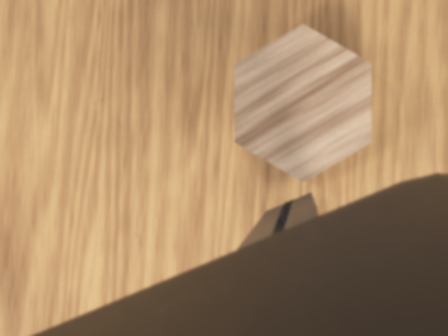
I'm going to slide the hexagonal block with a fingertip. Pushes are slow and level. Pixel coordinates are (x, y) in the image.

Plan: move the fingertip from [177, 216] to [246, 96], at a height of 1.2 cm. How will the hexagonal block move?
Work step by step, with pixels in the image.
In the image, it goes mostly up.
The center of mass is at [304, 101].
The push's line passes left of the center of mass.
Pushing up, left of the center of mass, turns it clockwise.
Answer: It slides, and turns clockwise by about 25° (seen from above).
